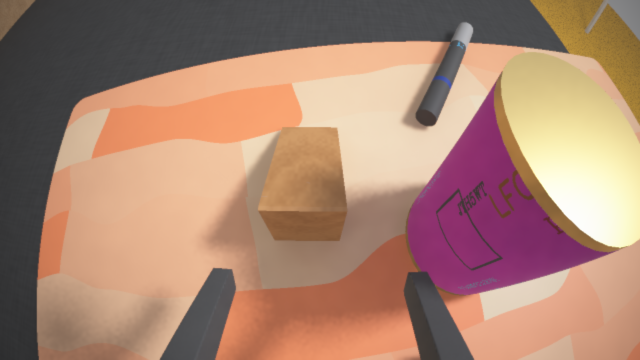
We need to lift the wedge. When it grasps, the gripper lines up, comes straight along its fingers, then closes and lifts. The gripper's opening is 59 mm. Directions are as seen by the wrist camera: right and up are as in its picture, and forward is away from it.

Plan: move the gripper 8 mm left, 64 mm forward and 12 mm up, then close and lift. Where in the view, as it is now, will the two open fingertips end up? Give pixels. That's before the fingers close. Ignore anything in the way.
(252, 219) and (359, 221)

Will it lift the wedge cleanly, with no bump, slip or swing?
Yes.

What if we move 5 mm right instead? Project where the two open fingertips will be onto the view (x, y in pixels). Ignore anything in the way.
(247, 279) and (419, 280)

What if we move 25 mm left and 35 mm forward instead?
(205, 251) and (330, 257)

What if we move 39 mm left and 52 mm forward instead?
(193, 243) and (302, 249)

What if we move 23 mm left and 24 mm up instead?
(170, 209) and (338, 215)

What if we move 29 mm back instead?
(204, 312) and (435, 316)

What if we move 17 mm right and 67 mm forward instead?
(297, 240) and (401, 241)

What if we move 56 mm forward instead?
(263, 245) and (376, 247)

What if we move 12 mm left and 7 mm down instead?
(204, 295) and (371, 303)
